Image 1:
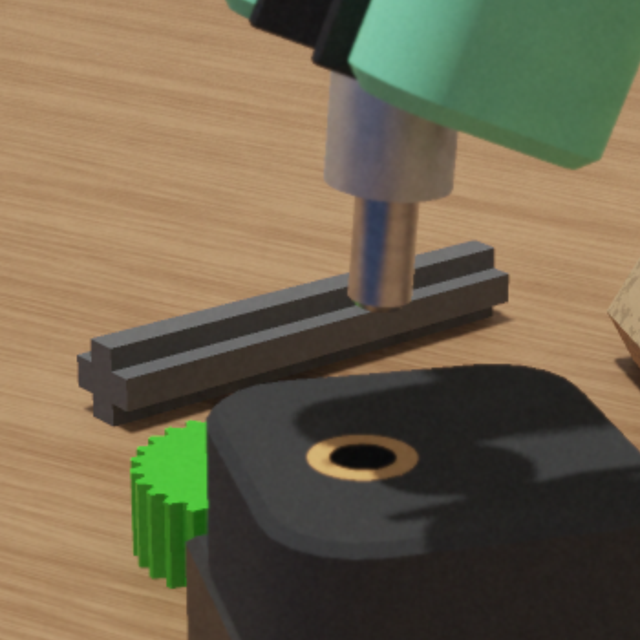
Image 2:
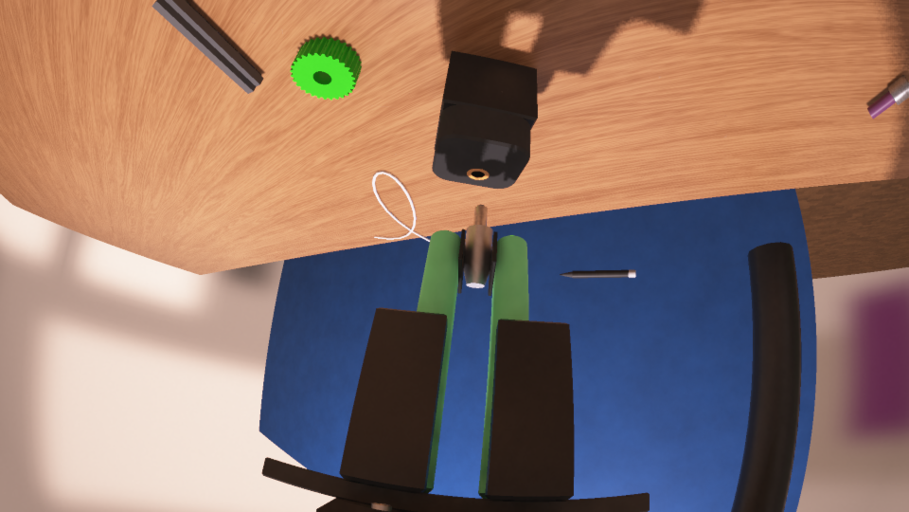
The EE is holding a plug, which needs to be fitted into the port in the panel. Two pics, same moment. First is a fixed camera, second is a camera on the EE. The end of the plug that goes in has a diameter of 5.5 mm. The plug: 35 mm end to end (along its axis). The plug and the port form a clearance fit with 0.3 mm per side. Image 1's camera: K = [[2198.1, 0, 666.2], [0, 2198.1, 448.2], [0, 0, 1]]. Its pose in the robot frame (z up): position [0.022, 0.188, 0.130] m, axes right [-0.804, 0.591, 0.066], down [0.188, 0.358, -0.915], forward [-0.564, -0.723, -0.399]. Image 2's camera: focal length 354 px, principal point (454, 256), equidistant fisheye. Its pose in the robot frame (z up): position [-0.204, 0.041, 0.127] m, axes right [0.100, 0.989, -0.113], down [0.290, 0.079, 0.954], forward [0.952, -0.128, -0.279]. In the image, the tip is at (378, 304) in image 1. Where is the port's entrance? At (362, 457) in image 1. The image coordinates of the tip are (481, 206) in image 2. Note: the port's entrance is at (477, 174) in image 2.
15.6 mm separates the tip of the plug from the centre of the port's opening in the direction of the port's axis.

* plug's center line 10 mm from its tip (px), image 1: (387, 194)
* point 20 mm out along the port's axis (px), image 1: (365, 246)
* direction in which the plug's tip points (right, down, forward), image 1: [-0.12, 0.91, 0.39]
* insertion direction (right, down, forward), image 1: [-0.07, 0.91, 0.40]
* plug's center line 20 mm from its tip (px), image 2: (478, 250)
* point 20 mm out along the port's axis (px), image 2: (473, 215)
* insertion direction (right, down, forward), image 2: [0.11, -0.95, 0.28]
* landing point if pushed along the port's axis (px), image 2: (484, 174)
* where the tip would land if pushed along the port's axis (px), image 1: (376, 469)
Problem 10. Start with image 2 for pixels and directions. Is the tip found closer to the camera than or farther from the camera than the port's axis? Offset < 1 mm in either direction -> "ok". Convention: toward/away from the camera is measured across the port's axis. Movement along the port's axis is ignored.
ok
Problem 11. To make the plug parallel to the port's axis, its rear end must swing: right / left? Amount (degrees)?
1° left
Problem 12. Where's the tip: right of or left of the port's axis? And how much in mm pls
3 mm right
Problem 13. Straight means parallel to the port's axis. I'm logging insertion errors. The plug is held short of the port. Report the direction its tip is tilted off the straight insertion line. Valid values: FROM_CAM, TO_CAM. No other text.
FROM_CAM
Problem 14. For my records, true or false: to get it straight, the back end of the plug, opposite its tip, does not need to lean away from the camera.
False
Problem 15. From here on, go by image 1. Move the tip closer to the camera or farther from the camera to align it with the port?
farther
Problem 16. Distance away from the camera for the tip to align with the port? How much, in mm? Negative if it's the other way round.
3
